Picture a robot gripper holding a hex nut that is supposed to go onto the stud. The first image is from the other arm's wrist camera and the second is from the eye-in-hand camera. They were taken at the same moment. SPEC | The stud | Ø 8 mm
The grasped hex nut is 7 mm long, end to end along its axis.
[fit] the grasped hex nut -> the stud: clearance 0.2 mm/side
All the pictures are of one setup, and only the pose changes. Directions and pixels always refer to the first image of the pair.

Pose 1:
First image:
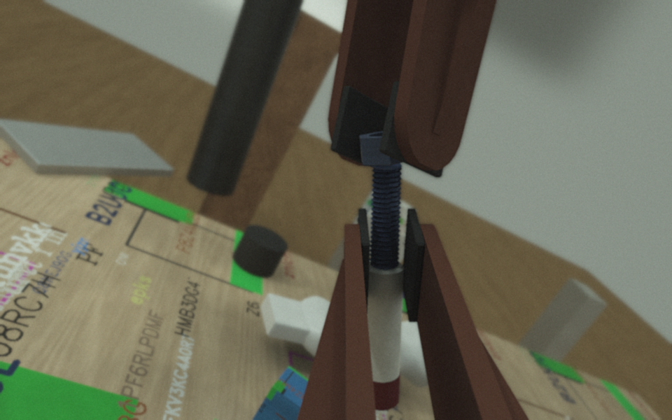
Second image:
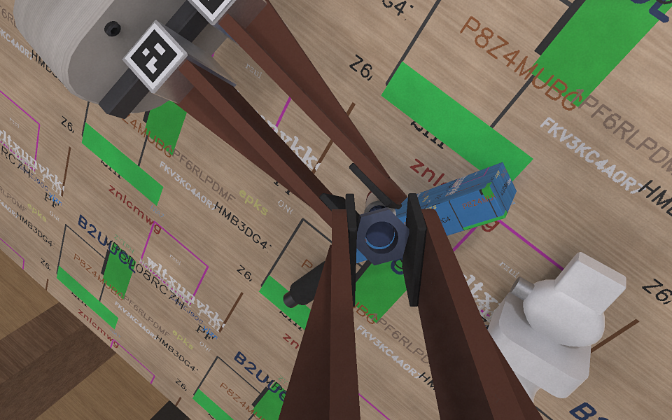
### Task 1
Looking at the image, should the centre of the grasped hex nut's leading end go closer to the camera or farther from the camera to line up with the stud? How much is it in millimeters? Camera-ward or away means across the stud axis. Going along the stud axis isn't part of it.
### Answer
0 mm
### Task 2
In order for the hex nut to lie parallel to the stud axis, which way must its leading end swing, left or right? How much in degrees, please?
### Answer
6 deg left
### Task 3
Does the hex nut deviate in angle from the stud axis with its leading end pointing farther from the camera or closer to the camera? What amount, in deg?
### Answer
1 deg closer
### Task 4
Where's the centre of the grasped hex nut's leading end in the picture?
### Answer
[387, 160]

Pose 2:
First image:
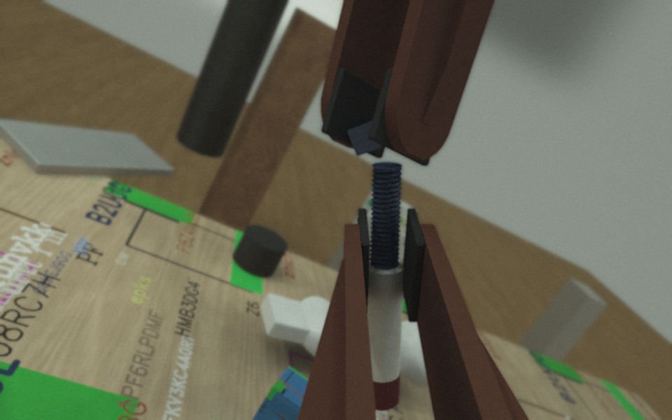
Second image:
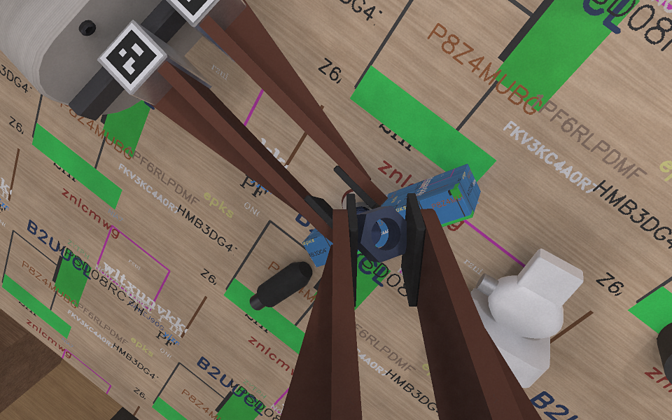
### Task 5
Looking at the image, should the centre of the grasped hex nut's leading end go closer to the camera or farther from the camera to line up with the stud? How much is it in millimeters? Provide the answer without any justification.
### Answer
0 mm
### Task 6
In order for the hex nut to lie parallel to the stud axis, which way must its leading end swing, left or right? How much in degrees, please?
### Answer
22 deg left
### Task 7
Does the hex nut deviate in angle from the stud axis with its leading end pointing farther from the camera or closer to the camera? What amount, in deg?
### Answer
6 deg closer
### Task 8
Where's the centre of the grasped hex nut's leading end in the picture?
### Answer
[380, 146]

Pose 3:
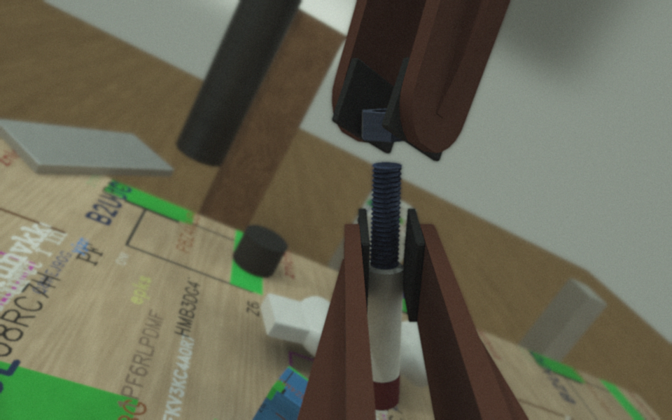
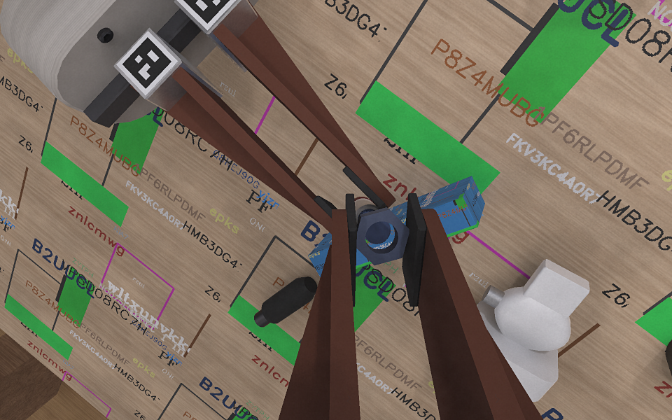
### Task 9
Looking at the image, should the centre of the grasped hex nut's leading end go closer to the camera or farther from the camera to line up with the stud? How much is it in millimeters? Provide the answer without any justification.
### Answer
0 mm
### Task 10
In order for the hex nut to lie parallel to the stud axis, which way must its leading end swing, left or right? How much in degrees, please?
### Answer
0 deg
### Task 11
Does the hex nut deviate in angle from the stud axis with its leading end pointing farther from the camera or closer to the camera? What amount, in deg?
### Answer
0 deg
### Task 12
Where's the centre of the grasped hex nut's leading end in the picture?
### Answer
[387, 138]

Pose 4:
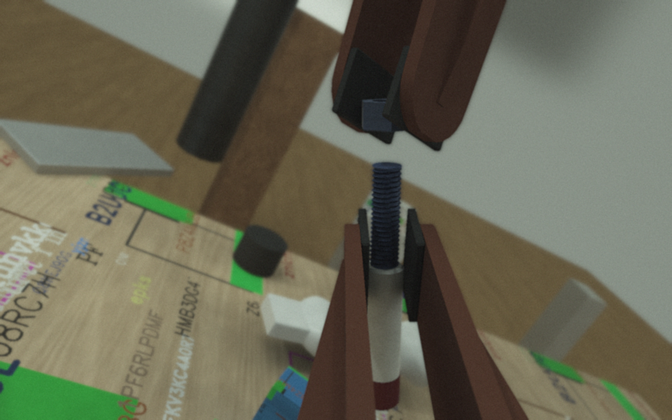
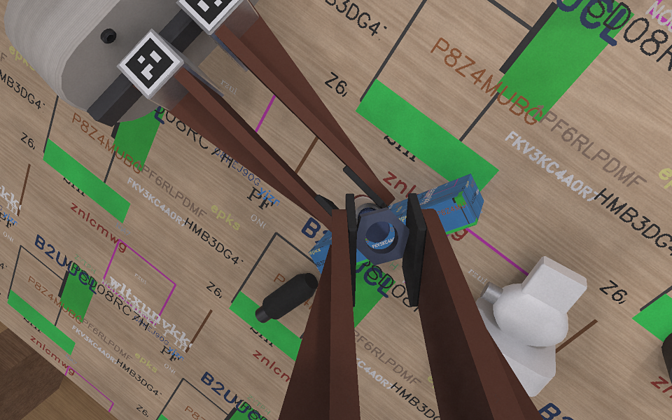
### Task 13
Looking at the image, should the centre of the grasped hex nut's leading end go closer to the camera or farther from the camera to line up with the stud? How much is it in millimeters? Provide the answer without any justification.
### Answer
0 mm
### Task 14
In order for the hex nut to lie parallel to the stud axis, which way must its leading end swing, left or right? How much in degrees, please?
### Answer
0 deg
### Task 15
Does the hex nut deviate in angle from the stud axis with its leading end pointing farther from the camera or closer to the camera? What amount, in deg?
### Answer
0 deg
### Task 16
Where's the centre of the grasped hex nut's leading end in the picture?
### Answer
[388, 128]
